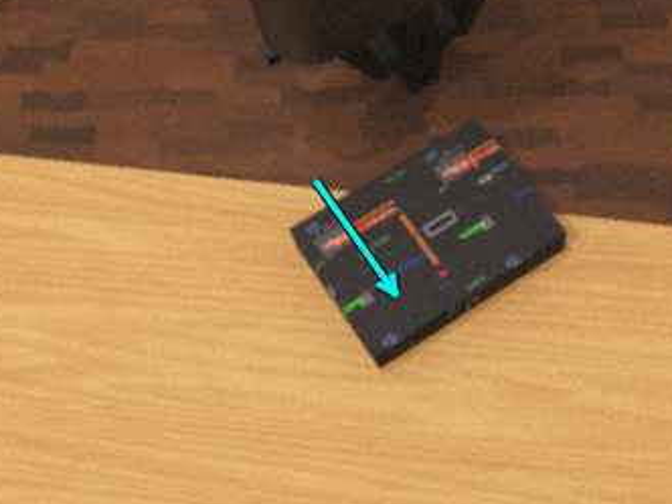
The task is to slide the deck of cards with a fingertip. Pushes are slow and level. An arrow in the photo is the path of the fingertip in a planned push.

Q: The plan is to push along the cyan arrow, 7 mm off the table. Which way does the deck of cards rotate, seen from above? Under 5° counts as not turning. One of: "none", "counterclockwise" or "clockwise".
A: counterclockwise
